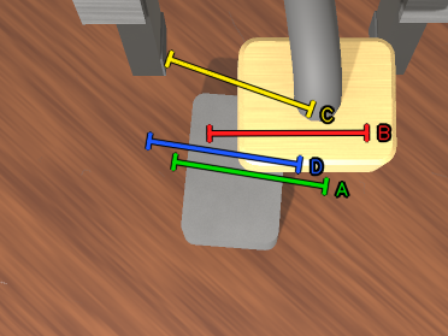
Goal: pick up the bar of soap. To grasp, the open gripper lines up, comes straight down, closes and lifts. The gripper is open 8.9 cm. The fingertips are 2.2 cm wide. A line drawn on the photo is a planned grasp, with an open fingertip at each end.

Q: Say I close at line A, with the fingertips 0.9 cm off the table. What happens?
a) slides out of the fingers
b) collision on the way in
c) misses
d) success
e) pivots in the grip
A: d
